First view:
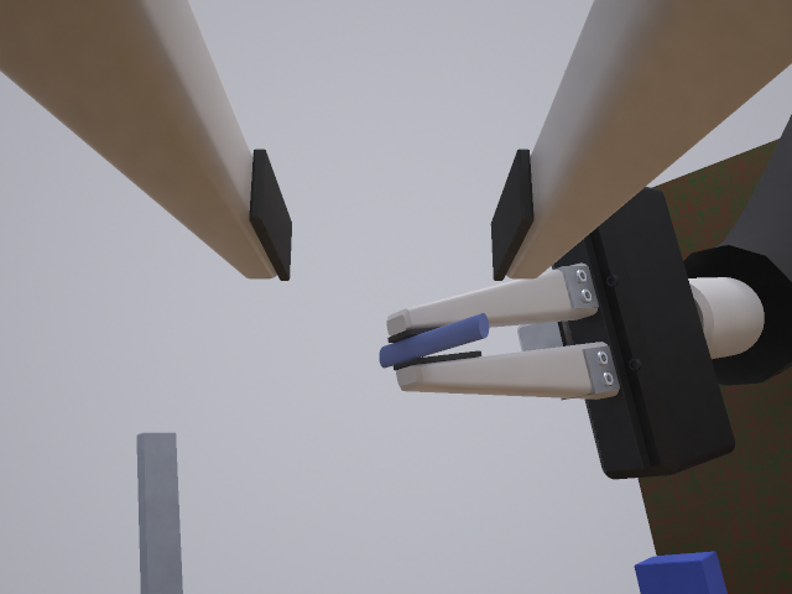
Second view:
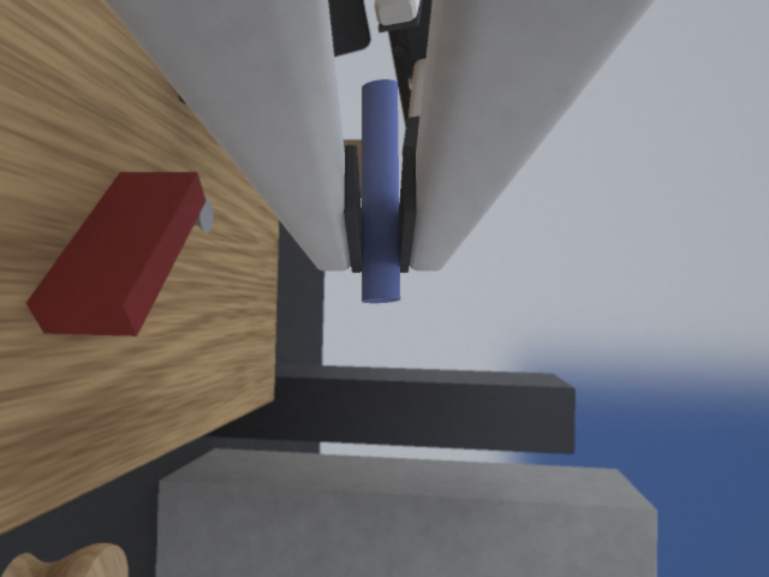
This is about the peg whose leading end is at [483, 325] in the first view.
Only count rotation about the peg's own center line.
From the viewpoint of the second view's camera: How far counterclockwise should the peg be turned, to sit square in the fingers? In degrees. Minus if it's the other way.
-17

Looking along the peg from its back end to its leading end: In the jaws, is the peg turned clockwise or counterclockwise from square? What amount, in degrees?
17° counterclockwise

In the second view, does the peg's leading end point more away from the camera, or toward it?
Away

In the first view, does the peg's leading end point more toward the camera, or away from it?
Toward
